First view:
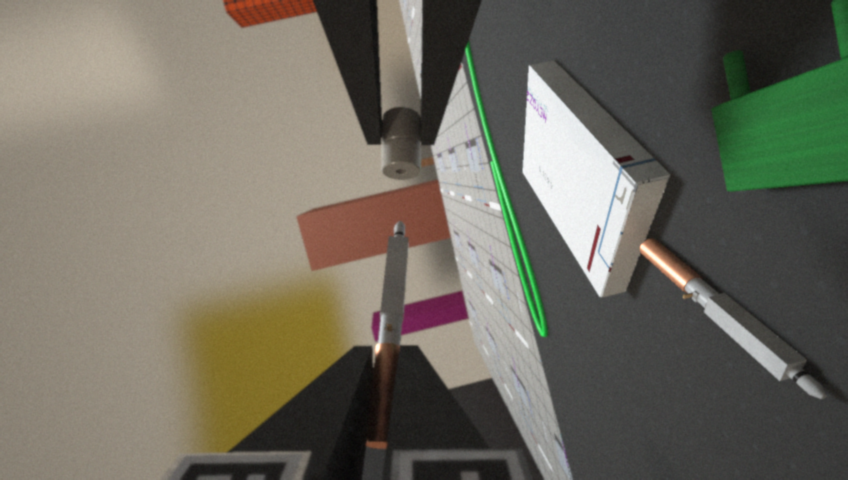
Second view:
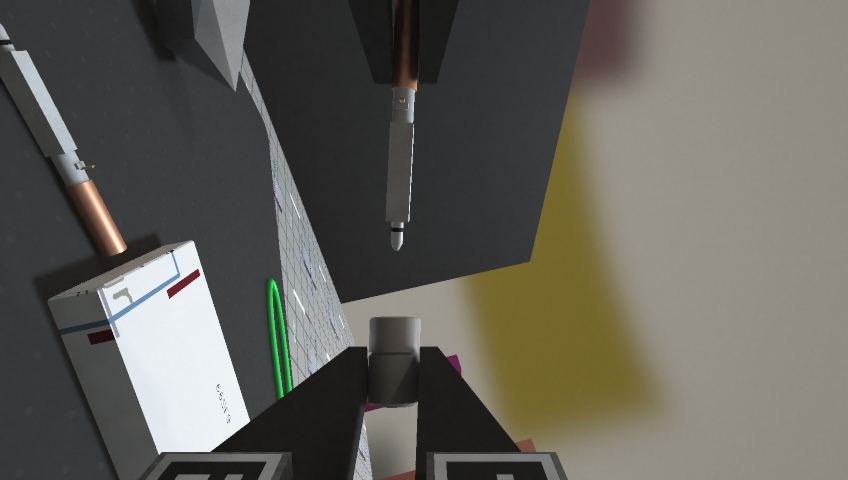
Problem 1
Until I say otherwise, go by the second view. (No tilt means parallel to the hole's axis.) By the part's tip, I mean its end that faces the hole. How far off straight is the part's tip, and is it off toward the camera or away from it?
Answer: 21°, away from the camera

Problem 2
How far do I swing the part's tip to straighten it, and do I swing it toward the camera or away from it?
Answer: 21°, toward the camera

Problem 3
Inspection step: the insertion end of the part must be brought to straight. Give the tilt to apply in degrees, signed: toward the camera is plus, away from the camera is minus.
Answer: 21°

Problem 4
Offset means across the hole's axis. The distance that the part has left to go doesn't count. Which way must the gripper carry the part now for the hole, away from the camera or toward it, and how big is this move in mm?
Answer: Away from the camera, 1.4 mm.

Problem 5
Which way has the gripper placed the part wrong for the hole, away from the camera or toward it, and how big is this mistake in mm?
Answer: Toward the camera, 1.4 mm.

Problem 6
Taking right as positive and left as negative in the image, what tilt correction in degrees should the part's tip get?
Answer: 2°
